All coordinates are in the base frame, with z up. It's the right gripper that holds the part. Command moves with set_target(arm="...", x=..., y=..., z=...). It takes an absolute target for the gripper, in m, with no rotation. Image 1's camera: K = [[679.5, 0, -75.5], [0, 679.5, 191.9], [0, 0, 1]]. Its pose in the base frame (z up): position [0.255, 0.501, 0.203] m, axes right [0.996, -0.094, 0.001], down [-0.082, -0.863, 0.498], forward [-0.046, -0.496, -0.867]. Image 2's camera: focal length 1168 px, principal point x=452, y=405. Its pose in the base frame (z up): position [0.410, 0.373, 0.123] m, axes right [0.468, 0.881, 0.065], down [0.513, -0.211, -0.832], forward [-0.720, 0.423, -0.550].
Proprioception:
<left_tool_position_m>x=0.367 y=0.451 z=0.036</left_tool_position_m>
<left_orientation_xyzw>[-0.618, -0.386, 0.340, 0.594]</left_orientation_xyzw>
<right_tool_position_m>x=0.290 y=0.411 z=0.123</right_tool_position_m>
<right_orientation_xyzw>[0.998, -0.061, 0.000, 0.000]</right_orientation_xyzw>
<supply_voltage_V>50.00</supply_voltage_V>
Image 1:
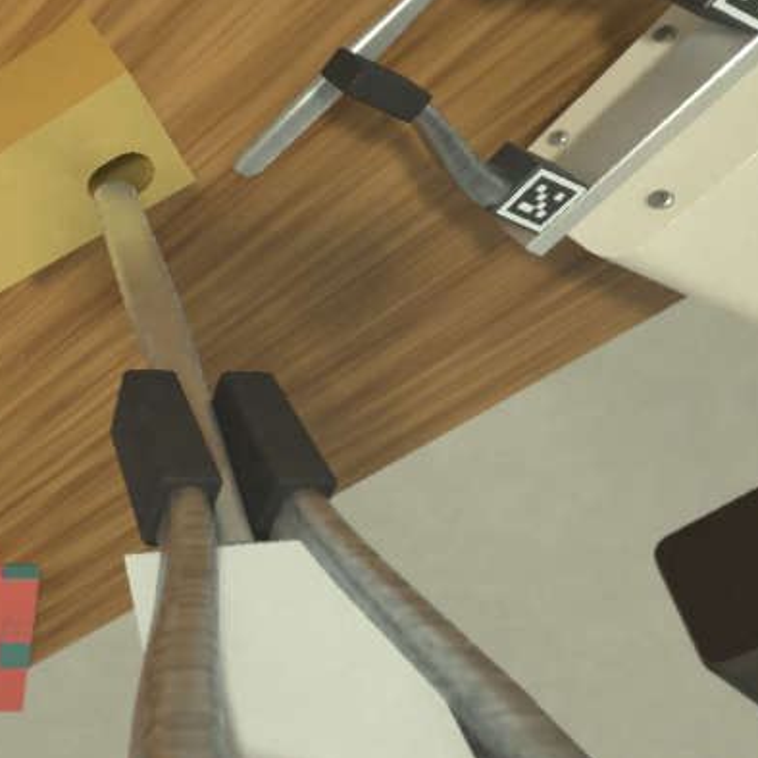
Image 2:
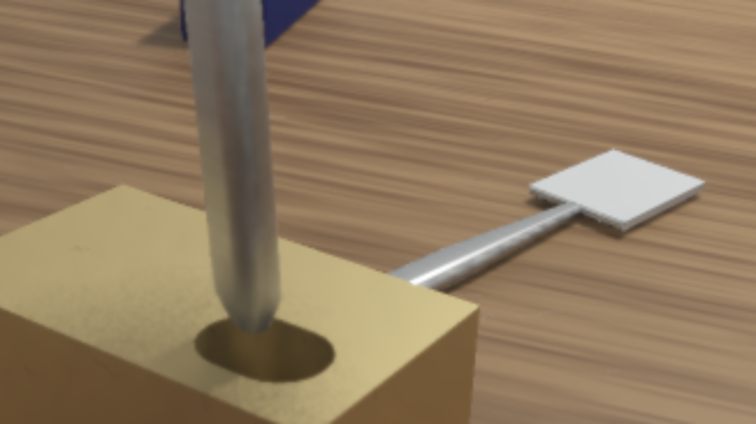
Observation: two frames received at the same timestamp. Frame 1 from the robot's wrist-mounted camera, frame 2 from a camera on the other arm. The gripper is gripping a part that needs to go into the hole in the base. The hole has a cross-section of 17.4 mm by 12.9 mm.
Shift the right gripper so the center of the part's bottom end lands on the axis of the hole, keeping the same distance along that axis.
set_target(arm="right", x=0.293, y=0.412, z=0.123)
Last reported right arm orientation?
[0.998, -0.061, 0.000, 0.000]
